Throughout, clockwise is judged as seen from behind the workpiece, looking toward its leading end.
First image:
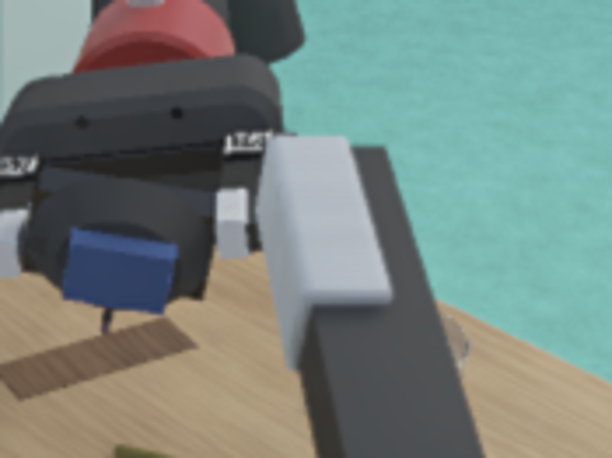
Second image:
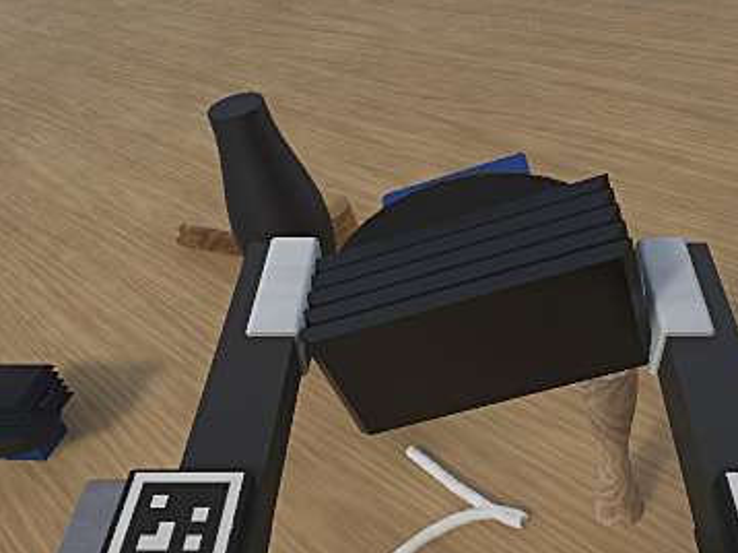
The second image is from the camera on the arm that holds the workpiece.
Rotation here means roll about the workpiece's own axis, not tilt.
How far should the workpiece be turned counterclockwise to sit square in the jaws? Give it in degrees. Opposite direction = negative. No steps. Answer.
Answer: -18

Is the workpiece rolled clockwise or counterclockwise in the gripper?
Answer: counterclockwise
